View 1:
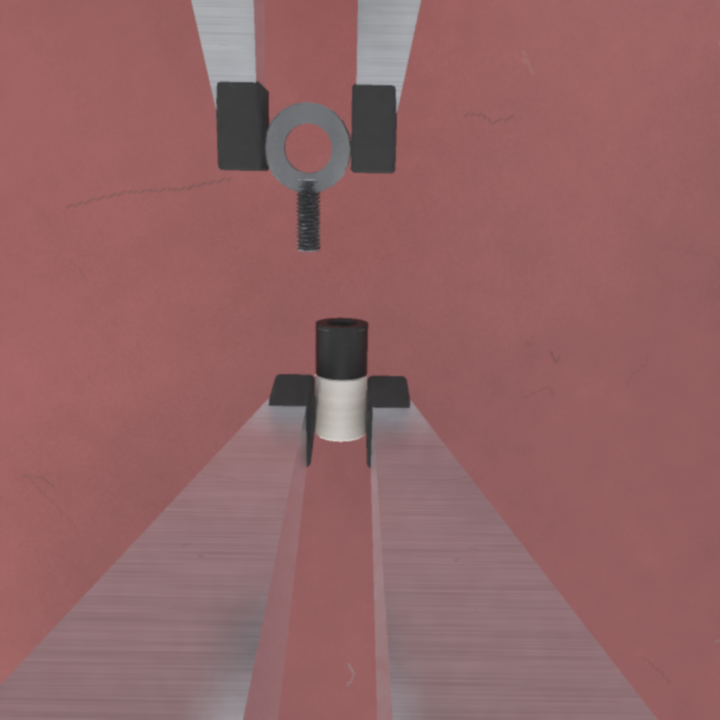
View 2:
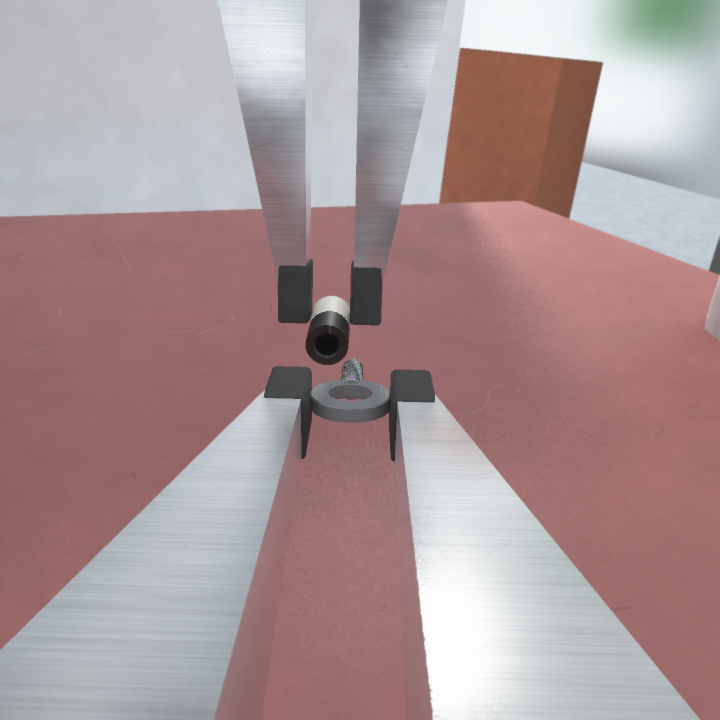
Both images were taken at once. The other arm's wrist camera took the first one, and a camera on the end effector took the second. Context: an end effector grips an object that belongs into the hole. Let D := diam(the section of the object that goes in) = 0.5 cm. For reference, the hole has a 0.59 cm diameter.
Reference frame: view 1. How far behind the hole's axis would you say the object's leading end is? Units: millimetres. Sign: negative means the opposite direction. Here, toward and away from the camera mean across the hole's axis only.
-0.1

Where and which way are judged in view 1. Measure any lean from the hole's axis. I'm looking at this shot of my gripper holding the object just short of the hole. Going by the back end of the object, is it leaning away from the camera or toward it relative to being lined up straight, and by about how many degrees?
Toward the camera, 4°

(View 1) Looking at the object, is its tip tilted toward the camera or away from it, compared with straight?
away

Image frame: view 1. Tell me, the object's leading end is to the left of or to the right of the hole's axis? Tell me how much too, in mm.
left, 6.8 mm

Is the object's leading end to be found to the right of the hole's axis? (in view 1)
no
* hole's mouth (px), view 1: [341, 322]
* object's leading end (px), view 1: [308, 250]
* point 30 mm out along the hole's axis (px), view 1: [343, 171]
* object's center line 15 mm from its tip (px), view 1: [308, 172]
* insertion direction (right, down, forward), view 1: [-0.02, 0.97, 0.25]
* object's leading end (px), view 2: [352, 368]
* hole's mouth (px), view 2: [326, 345]
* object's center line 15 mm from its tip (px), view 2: [350, 391]
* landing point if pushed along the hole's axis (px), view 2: [354, 344]
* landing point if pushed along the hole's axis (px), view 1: [308, 322]

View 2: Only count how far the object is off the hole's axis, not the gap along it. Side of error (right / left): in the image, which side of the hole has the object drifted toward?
Right

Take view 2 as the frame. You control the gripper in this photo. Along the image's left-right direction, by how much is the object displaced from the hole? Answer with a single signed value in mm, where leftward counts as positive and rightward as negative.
-6.7 mm
